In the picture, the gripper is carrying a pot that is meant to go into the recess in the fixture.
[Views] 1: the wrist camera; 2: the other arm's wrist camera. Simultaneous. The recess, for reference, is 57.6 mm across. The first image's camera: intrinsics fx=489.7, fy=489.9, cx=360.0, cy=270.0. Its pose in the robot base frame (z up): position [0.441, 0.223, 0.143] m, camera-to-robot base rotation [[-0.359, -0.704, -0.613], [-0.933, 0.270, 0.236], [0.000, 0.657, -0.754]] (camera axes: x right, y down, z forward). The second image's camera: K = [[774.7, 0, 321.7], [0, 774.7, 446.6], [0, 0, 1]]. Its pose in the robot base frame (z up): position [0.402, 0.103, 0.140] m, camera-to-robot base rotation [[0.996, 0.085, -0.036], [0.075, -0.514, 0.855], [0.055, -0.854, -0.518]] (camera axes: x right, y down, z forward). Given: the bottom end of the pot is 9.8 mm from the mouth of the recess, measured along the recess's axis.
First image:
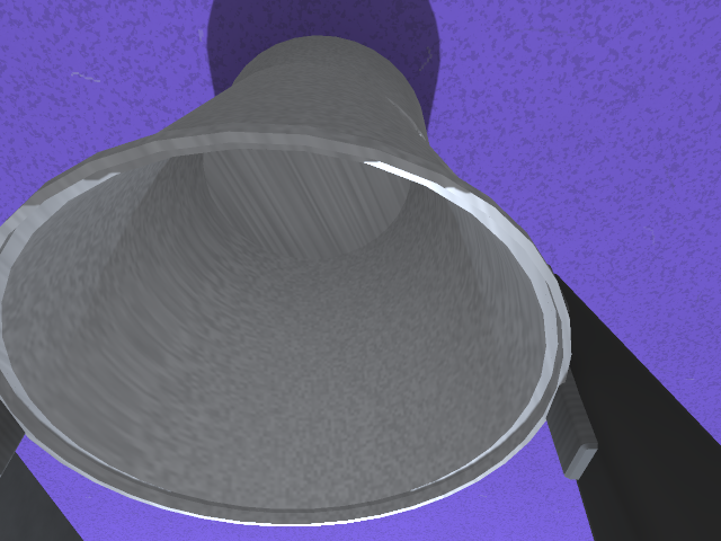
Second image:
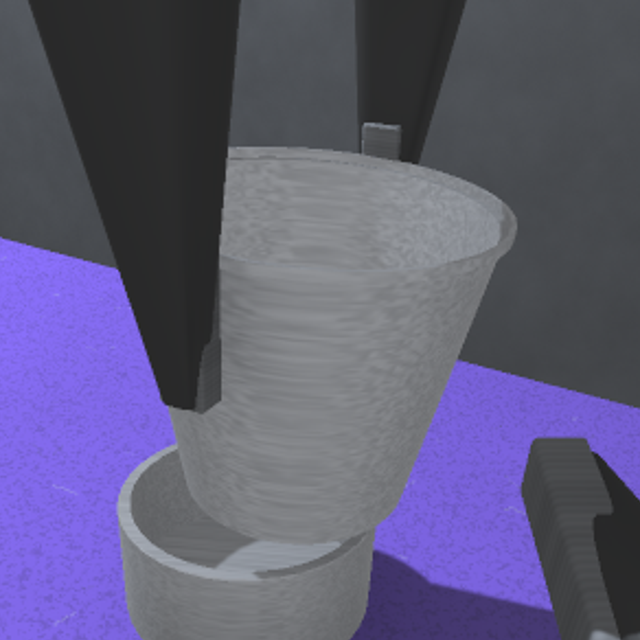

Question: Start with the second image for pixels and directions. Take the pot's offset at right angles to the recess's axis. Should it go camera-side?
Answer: No.
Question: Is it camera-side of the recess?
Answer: Yes.
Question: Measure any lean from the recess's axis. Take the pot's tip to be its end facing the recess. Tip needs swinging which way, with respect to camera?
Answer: Toward the camera.
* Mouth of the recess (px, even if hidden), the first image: x=318, y=194
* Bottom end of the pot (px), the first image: x=309, y=174
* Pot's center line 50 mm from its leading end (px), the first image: x=292, y=323
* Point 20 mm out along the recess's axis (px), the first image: x=312, y=239
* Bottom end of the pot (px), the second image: x=295, y=472
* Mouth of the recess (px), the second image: x=249, y=494
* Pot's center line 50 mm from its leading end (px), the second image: x=310, y=269
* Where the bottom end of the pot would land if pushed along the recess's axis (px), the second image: x=294, y=506
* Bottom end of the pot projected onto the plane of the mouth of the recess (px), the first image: x=312, y=154
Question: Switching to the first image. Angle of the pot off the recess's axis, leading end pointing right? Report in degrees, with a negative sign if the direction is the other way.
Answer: -1
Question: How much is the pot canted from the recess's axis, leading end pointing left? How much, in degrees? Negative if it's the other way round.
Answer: 1
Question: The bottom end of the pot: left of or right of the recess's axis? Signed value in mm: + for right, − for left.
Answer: -2.9
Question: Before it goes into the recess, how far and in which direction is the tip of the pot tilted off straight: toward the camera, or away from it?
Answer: 3° away from the camera
